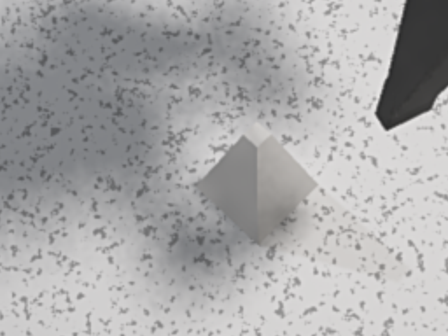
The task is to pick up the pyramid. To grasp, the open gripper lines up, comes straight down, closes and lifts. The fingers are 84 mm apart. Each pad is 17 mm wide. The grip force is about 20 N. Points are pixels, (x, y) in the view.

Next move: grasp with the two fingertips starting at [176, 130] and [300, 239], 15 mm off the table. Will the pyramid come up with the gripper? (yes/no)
yes
